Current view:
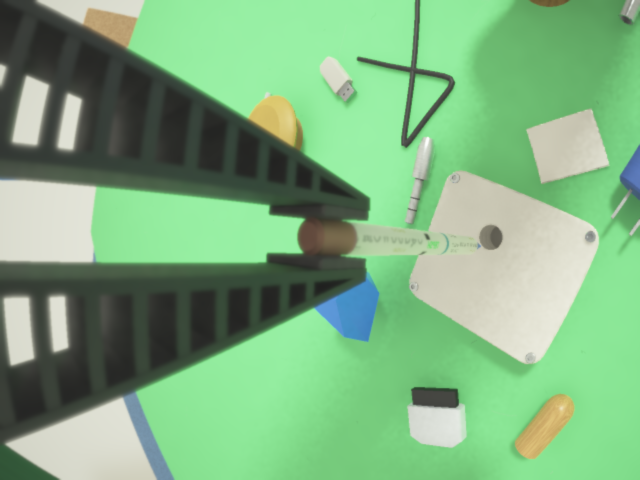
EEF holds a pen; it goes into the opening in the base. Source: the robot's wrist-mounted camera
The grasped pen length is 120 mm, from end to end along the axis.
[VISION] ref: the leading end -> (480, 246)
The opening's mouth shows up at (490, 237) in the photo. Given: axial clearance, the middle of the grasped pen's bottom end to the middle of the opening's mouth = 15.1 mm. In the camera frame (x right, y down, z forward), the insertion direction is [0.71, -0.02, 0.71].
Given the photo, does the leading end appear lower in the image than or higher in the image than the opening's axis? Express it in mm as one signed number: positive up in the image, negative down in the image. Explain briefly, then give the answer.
Leading end at (480, 246), opening at (490, 237)
Gap along the axis ≈ 15.1 mm
Pushed straight in, it lands at (489, 245)
Its miss has a component of 7.8 px down in the image
Scale that way ≈ 1.93 px/mm
Offset = 7.8 / 1.93 = 4.0 mm
Final answer: -4.0

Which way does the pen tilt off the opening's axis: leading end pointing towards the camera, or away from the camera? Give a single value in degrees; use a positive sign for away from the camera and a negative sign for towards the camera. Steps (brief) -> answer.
If it were straight, the pen would be seen about 20° from end-on
It's seen about 16° from end-on
Its tail end leans 20 - 16 = 4° towards the camera, so its leading end points away from the camera
Final answer: 4

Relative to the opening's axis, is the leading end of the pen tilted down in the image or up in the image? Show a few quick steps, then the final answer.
Leading end at (480, 246)
50 mm back along its center line: (442, 243)
If it were straight, that would be at (435, 250)
The difference has a component of 6.1 px up in the image
At about 2.76 px/mm, that's 6.1 / 2.76 = 2.2 mm
Its tail end leans asin(2.2 / 50) = 3° that way, so its leading end points down in the image
Final answer: down
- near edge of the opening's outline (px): (502, 236)
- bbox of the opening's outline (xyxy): [478, 224, 502, 250]
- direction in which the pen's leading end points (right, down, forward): [0.67, 0.03, 0.74]
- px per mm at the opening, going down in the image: 1.9
